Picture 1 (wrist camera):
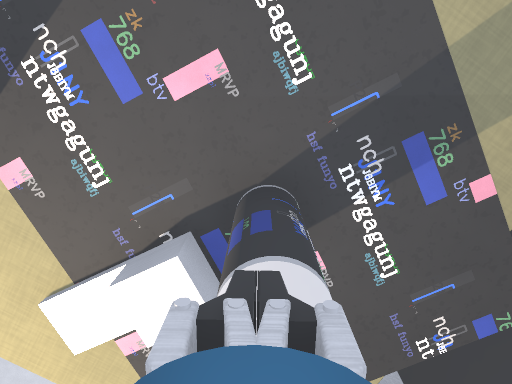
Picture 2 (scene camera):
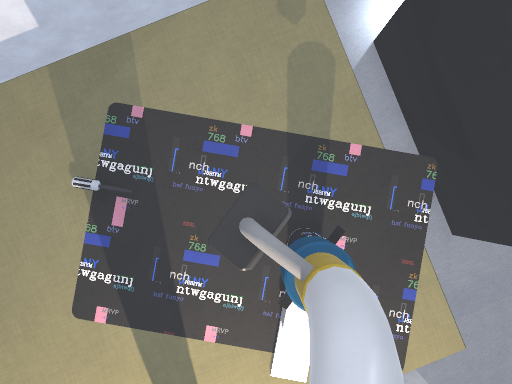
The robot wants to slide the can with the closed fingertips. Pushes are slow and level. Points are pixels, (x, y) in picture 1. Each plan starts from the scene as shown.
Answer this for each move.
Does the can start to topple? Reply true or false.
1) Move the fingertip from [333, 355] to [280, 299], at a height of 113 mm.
true
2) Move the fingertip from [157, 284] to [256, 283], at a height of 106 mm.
true
